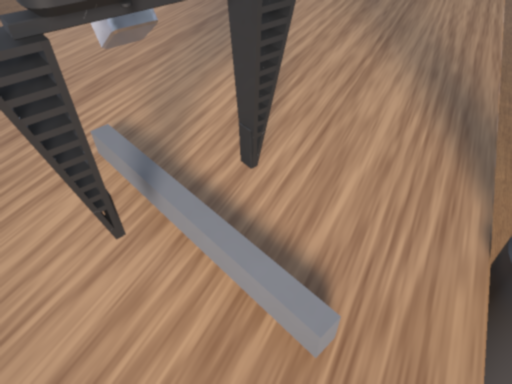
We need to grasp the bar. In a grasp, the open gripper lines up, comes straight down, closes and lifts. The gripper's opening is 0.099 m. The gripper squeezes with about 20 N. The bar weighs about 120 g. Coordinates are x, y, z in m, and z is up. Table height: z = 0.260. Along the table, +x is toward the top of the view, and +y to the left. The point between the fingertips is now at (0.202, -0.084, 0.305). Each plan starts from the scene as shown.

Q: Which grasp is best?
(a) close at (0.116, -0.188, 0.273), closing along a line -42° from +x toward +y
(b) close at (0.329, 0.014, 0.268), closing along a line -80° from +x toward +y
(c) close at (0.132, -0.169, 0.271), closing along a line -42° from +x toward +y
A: (c)

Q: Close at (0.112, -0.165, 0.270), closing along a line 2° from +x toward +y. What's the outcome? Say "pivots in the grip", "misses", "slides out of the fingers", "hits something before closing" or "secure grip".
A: slides out of the fingers

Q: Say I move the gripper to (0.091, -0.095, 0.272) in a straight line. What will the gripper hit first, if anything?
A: The bar

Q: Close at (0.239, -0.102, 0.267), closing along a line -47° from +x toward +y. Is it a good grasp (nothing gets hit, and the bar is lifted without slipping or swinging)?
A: Yes
